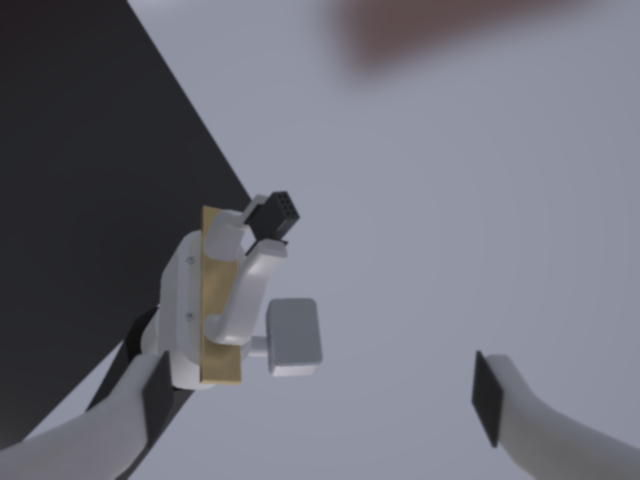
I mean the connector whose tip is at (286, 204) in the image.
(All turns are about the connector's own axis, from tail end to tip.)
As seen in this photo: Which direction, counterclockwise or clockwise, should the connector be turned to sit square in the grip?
clockwise
